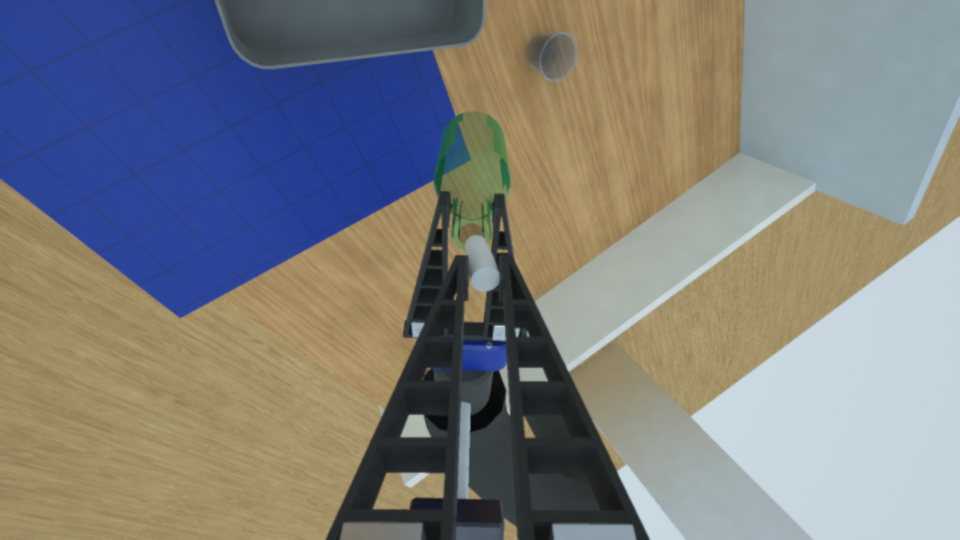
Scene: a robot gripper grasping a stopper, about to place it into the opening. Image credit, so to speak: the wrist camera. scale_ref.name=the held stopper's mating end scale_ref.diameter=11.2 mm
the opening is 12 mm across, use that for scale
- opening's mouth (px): (471, 235)
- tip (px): (475, 243)
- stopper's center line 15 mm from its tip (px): (481, 263)
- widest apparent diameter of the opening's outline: 27 px
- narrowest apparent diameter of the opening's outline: 23 px
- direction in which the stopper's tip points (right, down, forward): [-0.16, -0.60, 0.79]
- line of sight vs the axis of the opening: 31°
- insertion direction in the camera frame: [0.01, -0.59, 0.81]
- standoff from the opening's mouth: 6 mm
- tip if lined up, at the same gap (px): (470, 241)
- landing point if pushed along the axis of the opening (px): (475, 236)

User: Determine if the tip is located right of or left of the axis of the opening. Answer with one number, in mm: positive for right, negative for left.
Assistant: 2

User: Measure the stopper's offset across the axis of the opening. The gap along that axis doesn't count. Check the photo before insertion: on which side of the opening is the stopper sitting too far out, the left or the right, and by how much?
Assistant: The right, 2 mm

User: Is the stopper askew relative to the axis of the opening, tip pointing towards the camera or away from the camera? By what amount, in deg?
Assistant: 1° towards

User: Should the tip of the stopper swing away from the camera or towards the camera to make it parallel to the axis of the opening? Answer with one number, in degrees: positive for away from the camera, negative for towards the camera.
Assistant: 1

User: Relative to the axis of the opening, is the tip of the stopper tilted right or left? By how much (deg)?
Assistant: 9° left

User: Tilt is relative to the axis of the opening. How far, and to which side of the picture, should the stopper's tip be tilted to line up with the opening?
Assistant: 9° to the right

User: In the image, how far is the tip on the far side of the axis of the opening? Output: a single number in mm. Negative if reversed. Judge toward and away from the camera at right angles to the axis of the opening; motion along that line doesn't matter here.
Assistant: 1
